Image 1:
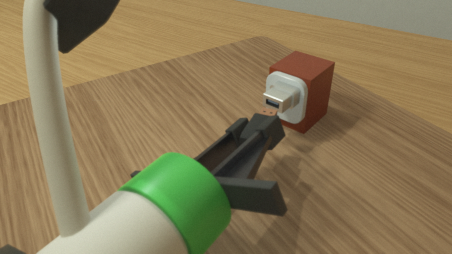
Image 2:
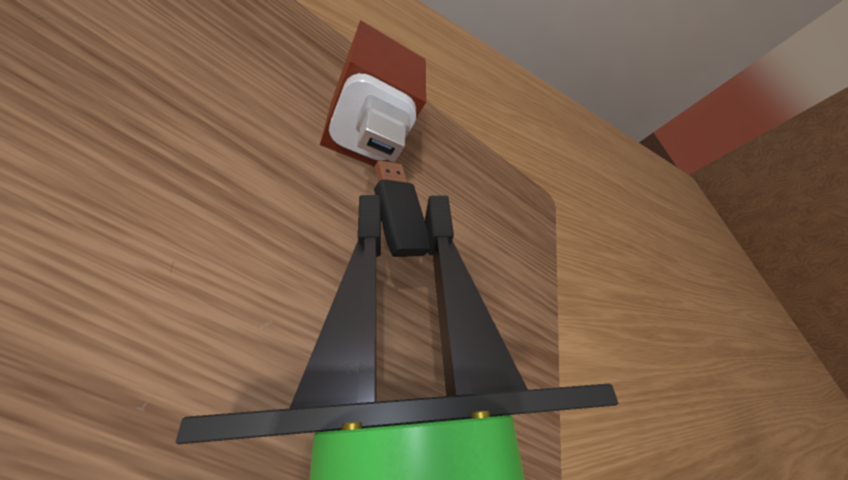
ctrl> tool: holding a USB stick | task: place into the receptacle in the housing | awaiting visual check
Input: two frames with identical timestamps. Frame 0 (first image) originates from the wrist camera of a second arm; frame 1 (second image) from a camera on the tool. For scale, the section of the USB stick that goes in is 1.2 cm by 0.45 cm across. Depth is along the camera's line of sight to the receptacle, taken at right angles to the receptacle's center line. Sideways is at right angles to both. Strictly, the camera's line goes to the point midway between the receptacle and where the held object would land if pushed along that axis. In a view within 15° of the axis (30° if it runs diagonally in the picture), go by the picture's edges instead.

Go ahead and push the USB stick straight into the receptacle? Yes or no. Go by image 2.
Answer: No. Swing the USB stick's rear end 16° left and 6° towards the camera, pivoting on its tip. Move the USB stick 4 mm left and 2 mm towards the camera. Then slide it straight in.
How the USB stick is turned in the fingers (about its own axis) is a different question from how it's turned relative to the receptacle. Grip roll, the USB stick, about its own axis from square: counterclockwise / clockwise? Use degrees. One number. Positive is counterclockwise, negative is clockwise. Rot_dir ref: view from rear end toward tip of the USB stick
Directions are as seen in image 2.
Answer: -25
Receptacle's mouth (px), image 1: x=272, y=103
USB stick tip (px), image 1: x=270, y=110
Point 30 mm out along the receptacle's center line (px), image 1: x=249, y=120
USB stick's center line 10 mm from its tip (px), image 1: x=265, y=117
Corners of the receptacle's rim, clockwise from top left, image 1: x=266, y=98, x=279, y=103, x=278, y=109, x=265, y=103
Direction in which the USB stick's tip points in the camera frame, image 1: [0.40, -0.54, 0.74]
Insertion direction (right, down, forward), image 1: [0.65, -0.46, 0.61]
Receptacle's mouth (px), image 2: x=380, y=146
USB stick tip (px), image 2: x=388, y=165
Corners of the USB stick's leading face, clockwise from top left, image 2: x=378, y=159, x=402, y=163, x=397, y=170, x=374, y=166
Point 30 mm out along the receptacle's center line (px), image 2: x=375, y=195
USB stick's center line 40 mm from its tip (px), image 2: x=409, y=242
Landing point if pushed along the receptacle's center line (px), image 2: x=389, y=150
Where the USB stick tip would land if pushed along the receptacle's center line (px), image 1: x=277, y=105
